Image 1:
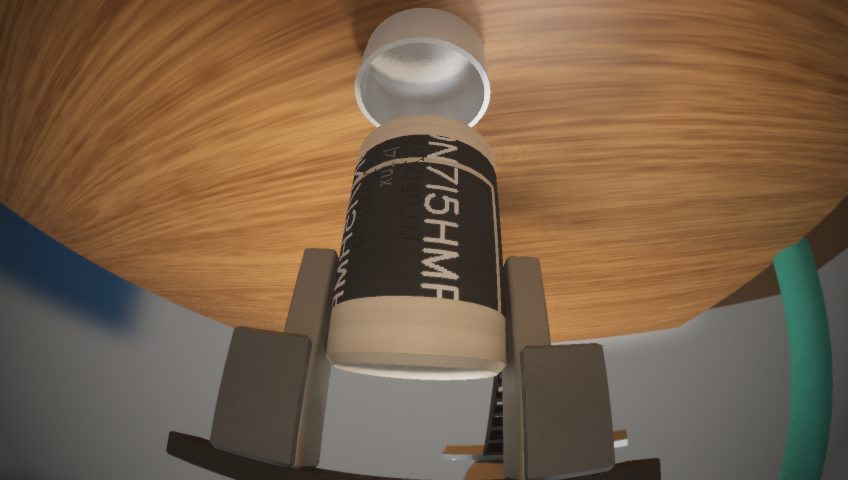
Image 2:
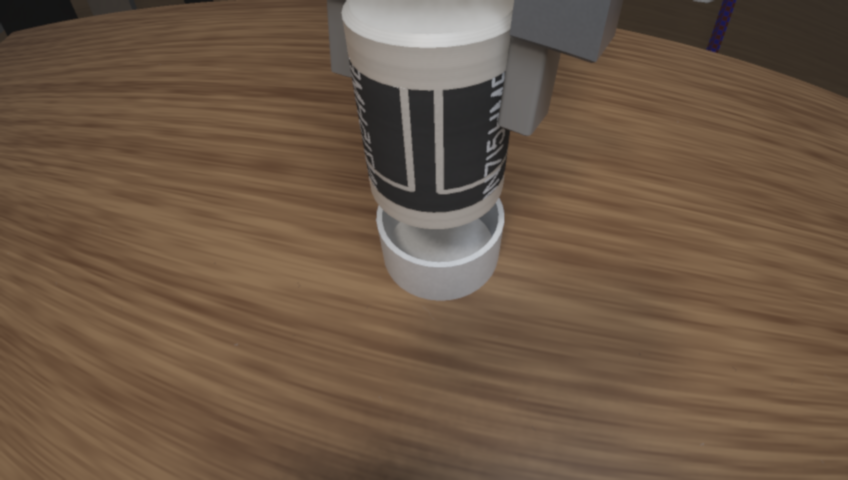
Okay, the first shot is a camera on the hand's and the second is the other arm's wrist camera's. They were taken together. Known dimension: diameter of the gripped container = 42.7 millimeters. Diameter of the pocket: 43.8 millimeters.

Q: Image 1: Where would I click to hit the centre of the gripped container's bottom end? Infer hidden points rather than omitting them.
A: (426, 160)
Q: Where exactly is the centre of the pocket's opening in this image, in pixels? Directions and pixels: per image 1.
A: (421, 95)
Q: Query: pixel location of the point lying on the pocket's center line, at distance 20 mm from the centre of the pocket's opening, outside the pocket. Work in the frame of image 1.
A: (418, 135)
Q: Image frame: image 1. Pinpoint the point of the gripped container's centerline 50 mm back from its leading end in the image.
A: (418, 317)
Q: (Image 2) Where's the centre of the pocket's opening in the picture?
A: (440, 213)
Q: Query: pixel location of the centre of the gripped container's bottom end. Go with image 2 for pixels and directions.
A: (436, 180)
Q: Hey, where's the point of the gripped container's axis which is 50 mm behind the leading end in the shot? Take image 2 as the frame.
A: (433, 45)
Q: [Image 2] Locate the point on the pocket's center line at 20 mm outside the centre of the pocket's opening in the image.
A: (439, 176)
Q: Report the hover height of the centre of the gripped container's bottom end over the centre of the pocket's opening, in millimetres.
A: 25.2 mm
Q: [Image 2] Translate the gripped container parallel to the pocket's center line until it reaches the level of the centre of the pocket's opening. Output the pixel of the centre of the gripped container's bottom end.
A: (438, 227)
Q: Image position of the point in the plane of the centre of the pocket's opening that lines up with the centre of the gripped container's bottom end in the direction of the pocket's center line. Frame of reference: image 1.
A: (429, 109)
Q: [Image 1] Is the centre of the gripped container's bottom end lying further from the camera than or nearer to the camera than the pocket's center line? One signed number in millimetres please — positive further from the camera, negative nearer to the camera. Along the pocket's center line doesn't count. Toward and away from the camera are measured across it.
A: +6.2
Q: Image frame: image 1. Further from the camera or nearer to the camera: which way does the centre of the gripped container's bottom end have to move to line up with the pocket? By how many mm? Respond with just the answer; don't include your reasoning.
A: nearer, 6.2 mm
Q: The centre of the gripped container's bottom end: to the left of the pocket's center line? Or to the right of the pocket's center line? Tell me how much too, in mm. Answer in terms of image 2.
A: left, 0.9 mm
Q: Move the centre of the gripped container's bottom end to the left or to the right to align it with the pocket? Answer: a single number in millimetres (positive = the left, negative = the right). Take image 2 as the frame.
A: -0.9
